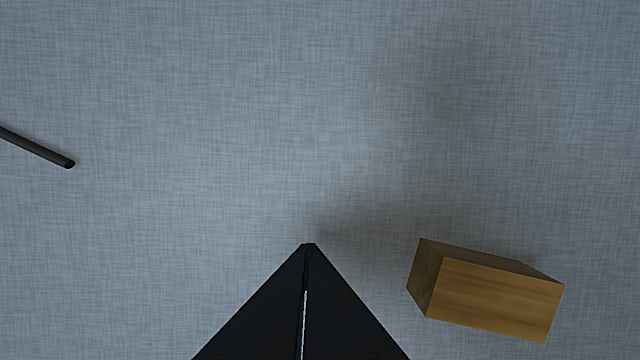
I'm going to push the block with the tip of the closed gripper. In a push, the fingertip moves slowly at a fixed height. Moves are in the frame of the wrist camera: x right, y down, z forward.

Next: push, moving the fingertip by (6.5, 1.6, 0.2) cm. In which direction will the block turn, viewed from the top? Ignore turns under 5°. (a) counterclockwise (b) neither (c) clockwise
b
